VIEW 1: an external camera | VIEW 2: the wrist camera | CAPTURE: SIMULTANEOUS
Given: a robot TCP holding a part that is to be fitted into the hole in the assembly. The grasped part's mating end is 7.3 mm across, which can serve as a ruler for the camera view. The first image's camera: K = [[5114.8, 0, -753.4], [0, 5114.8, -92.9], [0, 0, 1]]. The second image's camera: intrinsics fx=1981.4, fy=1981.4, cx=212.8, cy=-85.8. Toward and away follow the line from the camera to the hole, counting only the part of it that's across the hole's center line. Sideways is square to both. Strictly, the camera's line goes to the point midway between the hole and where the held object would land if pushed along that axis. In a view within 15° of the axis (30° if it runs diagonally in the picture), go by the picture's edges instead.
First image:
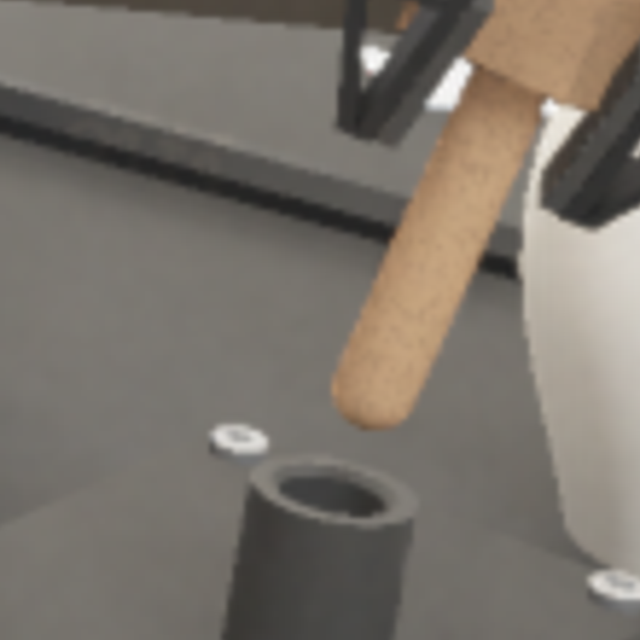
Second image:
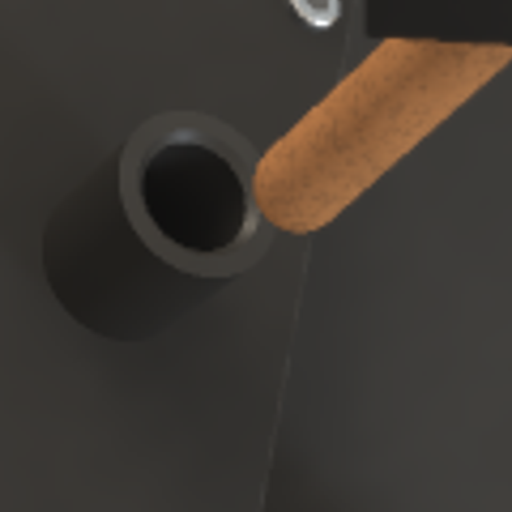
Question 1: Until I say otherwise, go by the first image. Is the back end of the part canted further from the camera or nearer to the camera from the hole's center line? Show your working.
If it were straight, the part would be seen about 69° from end-on
It's seen about 81° from end-on
Its back end leans 81 - 69 = 12° further from the camera, so its leading end points nearer to the camera
Answer: Further
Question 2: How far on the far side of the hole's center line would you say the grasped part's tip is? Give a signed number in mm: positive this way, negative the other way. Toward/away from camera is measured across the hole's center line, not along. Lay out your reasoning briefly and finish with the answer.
The first image: leading end at [358, 426], hole at [334, 490]
The second image: leading end at [271, 210], hole at [199, 192]
Let g be the gap along the axis, d the offset away from the first image's camera, and s the offset to the right in the first image
s ≈ 1.1 mm
In the first image it looks 5.9 mm out along the axis: 0.93 g + 0.37 d = 5.9
In the second image it looks 4.8 mm across the axis (down is positive): -0.84 d + 0.54 s = 4.8
Solving: g = 8.3 mm, d = -5.0 mm
Answer: -5.0
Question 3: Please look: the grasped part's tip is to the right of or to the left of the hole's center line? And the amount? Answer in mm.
1.1 mm right
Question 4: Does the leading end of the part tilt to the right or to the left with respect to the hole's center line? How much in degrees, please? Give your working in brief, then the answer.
Leading end at [358, 426]
30 mm back along its center line: [494, 116]
If it were straight, that would be at [416, 108]
The difference has a component of 79.7 px to the right
At about 11.8 px/mm, that's 79.7 / 11.8 = 6.8 mm
Its back end leans asin(6.8 / 30) = 13° that way, so its leading end points to the left
Answer: 13° left
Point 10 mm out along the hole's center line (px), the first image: [352, 387]
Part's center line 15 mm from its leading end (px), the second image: [391, 101]
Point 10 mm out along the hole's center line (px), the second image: [256, 144]
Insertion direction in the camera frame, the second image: [-0.46, 0.49, 0.74]
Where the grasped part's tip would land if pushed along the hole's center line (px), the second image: [223, 248]
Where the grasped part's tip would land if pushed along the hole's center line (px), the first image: [342, 513]
